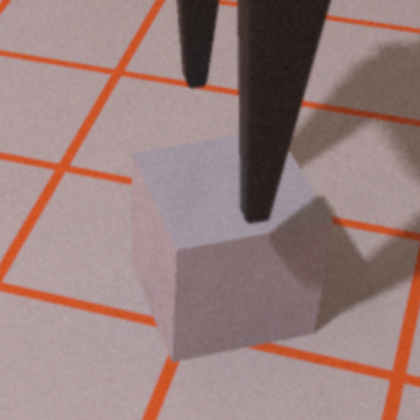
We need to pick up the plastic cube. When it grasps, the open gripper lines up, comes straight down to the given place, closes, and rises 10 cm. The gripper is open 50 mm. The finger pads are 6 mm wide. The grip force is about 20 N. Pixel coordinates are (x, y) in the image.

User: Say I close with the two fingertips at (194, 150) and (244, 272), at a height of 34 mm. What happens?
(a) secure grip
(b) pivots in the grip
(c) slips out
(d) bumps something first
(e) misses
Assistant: a
